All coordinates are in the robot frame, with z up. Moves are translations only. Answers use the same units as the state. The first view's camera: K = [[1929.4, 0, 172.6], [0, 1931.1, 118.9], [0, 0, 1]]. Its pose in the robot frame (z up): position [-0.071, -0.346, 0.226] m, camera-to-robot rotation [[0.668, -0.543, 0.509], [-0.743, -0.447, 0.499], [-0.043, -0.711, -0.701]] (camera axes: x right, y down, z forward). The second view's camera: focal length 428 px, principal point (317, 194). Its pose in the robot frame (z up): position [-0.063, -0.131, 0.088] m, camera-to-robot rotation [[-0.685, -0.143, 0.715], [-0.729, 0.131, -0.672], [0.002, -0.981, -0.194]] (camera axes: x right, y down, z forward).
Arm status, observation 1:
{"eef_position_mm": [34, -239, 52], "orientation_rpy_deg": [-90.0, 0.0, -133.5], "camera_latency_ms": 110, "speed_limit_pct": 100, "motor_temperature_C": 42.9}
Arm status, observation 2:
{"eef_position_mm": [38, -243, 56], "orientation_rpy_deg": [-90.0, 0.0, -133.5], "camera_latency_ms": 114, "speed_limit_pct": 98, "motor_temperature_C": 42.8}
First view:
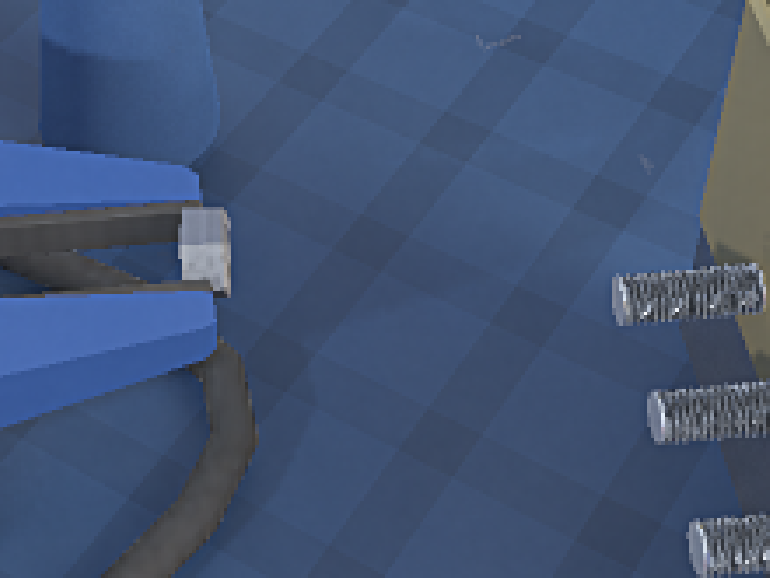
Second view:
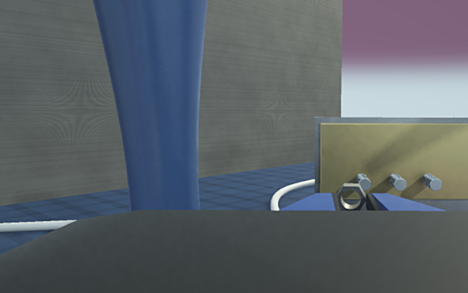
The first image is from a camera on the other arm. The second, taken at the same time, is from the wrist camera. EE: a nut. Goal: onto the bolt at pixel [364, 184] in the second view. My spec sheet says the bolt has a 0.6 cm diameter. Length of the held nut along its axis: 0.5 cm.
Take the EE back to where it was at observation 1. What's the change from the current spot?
[-4, 4, -4]
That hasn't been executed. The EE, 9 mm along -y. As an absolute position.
[38, -252, 56]
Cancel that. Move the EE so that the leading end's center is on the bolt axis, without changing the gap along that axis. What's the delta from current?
[-7, -7, -3]
